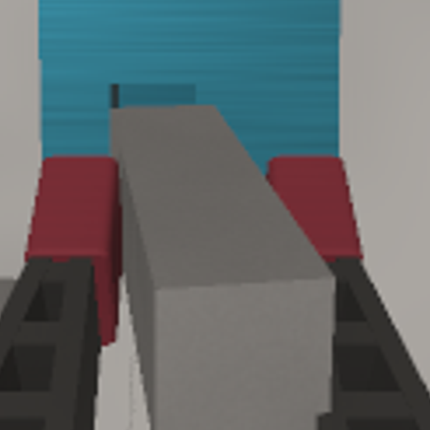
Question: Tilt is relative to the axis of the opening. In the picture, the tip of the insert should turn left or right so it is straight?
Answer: right

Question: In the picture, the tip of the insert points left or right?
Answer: left

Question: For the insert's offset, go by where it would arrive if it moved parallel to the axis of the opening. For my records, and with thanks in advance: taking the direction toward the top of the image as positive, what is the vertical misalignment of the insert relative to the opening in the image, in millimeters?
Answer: +1.6 mm

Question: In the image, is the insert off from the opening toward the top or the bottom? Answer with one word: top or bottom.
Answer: top

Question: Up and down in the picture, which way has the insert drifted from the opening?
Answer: Up

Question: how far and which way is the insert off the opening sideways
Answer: 2.8 mm right

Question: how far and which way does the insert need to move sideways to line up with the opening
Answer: 2.8 mm left

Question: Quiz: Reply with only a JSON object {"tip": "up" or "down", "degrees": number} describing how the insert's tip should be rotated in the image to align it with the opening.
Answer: {"tip": "down", "degrees": 5}

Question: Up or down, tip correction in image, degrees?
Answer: Down 5°
